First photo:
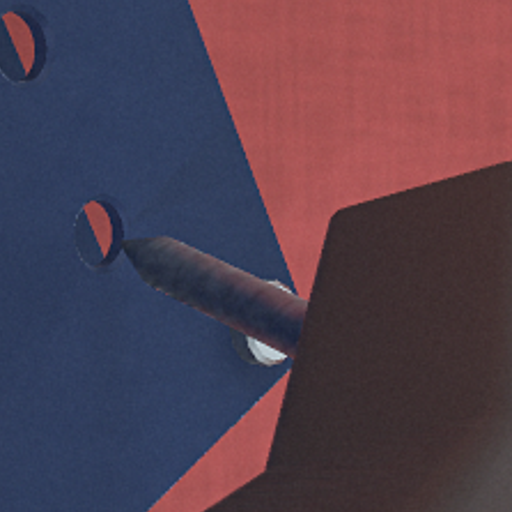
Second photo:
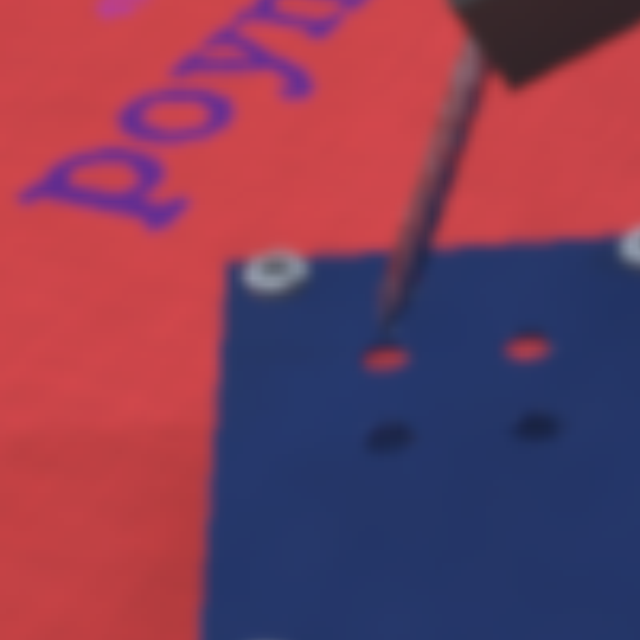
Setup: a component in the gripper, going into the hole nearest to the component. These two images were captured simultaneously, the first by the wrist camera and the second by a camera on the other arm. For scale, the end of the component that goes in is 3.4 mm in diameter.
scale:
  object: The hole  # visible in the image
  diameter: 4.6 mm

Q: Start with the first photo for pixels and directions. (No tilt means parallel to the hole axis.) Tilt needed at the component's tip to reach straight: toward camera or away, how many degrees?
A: Toward, 17°
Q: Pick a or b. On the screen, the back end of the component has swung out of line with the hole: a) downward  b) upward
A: a
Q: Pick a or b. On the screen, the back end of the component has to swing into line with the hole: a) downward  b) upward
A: b
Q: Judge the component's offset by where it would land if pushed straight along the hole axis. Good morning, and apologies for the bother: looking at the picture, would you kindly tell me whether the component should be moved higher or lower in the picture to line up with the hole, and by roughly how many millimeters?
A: Higher, by 0.6 mm
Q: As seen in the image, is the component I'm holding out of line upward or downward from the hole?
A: downward
